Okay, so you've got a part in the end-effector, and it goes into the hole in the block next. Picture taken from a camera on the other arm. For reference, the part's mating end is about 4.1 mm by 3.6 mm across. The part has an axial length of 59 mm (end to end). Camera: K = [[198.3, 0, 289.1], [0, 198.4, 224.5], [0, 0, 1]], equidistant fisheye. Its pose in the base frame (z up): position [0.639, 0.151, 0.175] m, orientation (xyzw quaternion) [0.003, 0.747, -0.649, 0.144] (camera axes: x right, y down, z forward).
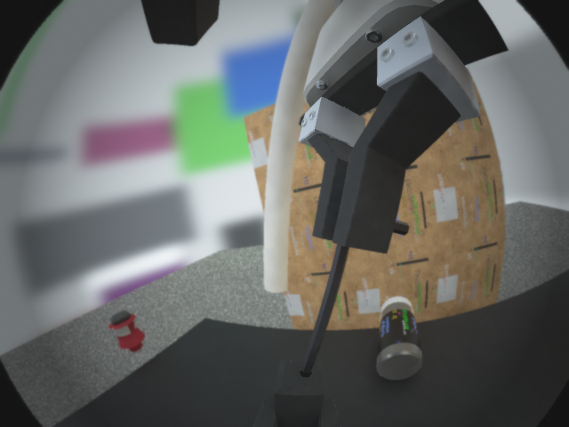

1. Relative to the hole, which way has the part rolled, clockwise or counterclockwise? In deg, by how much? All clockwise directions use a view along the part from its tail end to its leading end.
Unclear from this view: probably between 5° clockwise and 25° counterclockwise. A closer look or another angle would help.
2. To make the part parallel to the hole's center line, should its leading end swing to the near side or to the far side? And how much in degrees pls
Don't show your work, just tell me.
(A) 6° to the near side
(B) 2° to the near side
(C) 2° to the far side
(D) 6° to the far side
D
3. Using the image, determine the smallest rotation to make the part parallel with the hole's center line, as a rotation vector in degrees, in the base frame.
[-7, 12, -1]
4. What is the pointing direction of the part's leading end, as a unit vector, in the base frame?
[0.40, 0.18, -0.90]
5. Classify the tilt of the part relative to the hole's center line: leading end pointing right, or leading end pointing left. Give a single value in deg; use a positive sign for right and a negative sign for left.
-12
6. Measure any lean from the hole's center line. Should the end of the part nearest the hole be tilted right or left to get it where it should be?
right
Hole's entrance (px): (306, 372)
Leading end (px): (305, 370)
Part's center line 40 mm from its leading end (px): (337, 268)
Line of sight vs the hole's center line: 42°
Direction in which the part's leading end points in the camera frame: [-0.22, 0.98, 0.01]
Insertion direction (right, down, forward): [0.01, 0.99, 0.10]
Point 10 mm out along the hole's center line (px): (307, 354)
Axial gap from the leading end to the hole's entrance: 1.4 mm
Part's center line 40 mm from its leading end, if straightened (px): (309, 269)
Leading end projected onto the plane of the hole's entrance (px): (305, 372)
